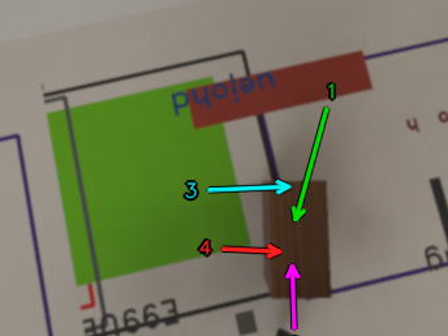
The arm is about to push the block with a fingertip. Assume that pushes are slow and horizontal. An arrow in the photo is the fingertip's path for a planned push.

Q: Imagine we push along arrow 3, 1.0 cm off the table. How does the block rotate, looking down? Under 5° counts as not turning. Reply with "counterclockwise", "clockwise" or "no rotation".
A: clockwise
